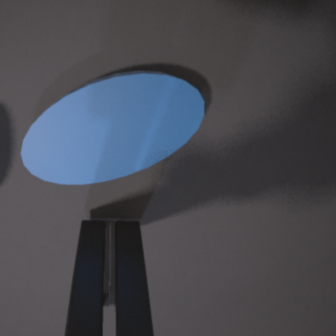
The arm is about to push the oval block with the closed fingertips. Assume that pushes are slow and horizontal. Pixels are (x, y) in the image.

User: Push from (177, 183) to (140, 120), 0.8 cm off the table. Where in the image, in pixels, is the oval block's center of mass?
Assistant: (109, 127)

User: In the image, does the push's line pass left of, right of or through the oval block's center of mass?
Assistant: Right of it

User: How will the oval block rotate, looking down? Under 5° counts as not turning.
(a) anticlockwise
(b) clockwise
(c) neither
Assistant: a
